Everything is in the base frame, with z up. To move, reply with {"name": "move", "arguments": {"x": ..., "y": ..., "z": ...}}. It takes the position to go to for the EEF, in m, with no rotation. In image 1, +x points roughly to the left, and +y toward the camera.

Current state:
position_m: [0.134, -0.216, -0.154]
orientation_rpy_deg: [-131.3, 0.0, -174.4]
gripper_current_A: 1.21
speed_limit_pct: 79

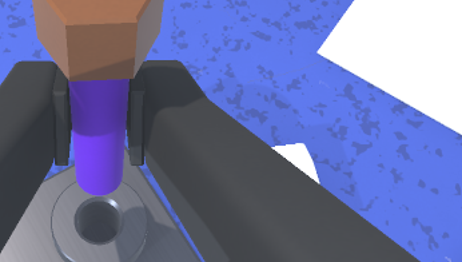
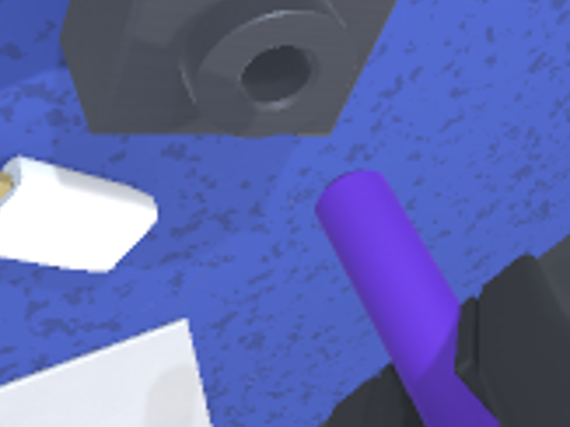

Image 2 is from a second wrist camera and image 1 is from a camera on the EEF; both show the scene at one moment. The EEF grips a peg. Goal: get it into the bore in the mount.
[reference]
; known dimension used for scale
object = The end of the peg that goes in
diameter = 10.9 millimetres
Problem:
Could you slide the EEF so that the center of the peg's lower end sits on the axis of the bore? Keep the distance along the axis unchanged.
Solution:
{"name": "move", "arguments": {"x": 0.134, "y": -0.213, "z": -0.154}}
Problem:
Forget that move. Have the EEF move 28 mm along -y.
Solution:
{"name": "move", "arguments": {"x": 0.134, "y": -0.244, "z": -0.154}}
